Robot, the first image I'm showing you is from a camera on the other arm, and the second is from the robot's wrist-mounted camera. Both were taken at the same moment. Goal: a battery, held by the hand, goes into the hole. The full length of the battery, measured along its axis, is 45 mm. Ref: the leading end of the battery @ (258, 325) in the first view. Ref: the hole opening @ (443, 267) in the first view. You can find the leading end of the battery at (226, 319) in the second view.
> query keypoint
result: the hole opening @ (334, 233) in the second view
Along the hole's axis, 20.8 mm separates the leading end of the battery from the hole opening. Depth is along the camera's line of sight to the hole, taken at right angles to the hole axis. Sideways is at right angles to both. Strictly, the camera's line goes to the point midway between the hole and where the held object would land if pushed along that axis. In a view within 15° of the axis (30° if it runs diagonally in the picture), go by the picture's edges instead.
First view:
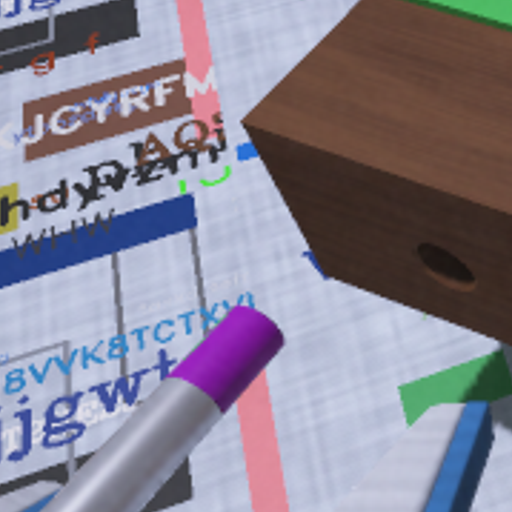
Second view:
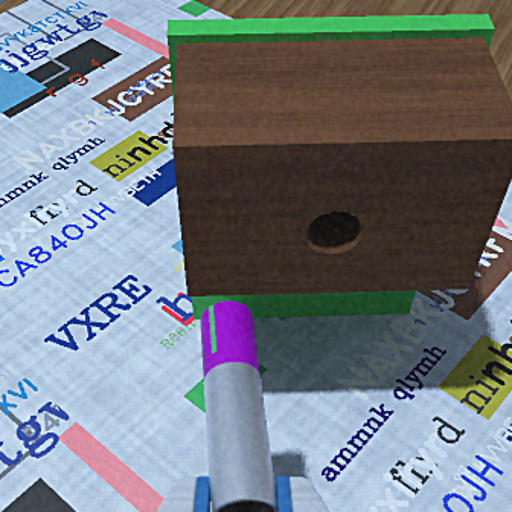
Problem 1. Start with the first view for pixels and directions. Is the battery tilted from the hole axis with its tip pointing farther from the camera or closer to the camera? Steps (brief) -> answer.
If it were straight, the battery would be seen about 72° from end-on
It's seen about 66° from end-on
Its tail end leans 72 - 66 = 6° closer to the camera, so its tip points farther from the camera
Answer: farther
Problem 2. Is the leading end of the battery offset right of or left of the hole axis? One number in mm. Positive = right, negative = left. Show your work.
Tip at (258, 325), hole at (443, 267)
Gap along the axis ≈ 20.8 mm
Pushed straight in, it lands at (335, 235)
Its miss has a component of 104.7 px left
Scale that way ≈ 5.92 px/mm
Offset = 104.7 / 5.92 = 17.7 mm
Answer: -17.7
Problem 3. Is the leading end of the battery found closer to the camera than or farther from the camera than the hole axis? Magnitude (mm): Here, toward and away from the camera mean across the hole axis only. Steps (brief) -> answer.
The first view: tip at (258, 325), hole at (443, 267)
The second view: tip at (226, 319), hole at (334, 233)
Let g be the gap along the axis, d the offset away from the first view's camera, and s the offset to the right in the first view
s ≈ -17.7 mm
In the first view it looks 25.1 mm out along the axis: 0.91 g + 0.41 d + 0.02 s = 25.1
In the second view it looks -23.5 mm across the axis (right is positive): -0.75 d + 0.66 s = -23.5
Solving: g = 20.9 mm, d = 15.8 mm
Answer: farther, 15.8 mm
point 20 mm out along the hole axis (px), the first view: (373, 360)
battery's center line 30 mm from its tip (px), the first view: (128, 469)
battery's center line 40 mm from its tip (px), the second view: (243, 495)
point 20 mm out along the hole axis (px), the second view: (345, 305)
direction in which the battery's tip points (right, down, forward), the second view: [-0.08, -0.74, 0.67]
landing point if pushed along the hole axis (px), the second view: (224, 244)
